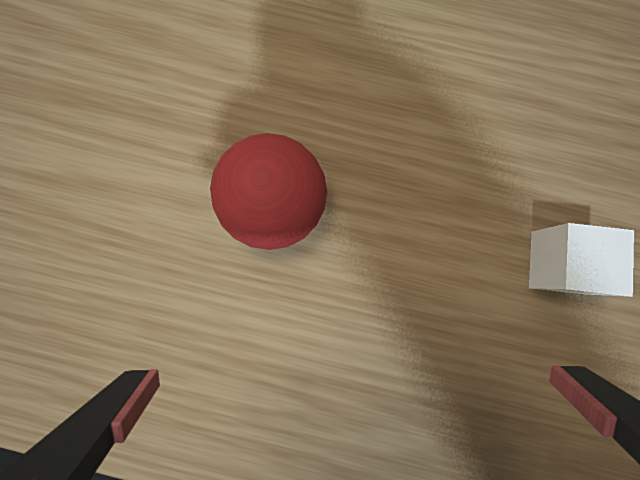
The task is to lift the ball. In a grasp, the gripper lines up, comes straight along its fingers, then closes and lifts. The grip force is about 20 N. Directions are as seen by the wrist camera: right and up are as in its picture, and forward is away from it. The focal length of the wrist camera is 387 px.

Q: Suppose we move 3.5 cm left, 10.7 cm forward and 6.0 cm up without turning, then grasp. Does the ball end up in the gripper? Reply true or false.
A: true

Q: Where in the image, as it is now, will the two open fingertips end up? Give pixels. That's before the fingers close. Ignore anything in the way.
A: (177, 188) and (361, 187)
